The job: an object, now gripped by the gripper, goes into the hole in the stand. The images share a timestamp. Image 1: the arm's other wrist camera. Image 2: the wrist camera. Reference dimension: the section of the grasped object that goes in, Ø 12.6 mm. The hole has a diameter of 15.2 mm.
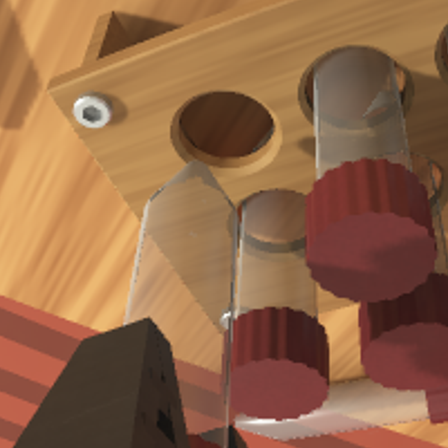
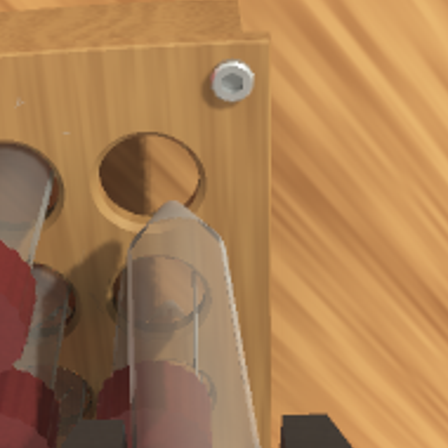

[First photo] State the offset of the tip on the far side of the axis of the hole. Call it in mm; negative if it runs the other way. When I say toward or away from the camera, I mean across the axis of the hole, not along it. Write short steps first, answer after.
The first photo: tip at (196, 169), hole at (225, 135)
The second photo: tip at (172, 210), hole at (148, 184)
Let g be the gap along the axis, d the offset away from the first photo's camera, and s the offset to the right in the first photo
s ≈ -3.7 mm
In the first photo it looks 5.1 mm out along the axis: 0.62 g + 0.78 d + 0.02 s = 5.1
In the second photo it looks 3.2 mm out along the axis: 0.49 g - 0.32 d + 0.81 s = 3.2
Solving: g = 11.2 mm, d = -2.3 mm
Final answer: -2.3
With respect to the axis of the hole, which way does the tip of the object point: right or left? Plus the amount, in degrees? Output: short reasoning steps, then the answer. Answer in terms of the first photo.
Tip at (196, 169)
30 mm back along its center line: (178, 324)
If it were straight, that would be at (176, 336)
The difference has a component of 1.5 px right
At about 8.61 px/mm, that's 1.5 / 8.61 = 0.2 mm
Its rear end leans asin(0.2 / 30) = 0° that way
Final answer: 0 deg
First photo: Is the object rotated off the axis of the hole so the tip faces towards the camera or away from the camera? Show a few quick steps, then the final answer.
If it were straight, the object would be seen about 41° from end-on
It's seen about 37° from end-on
Its rear end leans 41 - 37 = 4° towards the camera, so its tip points away from the camera
Final answer: Away
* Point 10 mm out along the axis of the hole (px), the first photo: (222, 178)
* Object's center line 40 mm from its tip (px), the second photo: (193, 427)
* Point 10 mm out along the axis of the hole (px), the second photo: (145, 219)
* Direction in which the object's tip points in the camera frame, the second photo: [-0.13, -0.60, 0.79]
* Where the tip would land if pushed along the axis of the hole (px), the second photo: (173, 170)
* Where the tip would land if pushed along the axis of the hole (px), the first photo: (202, 120)
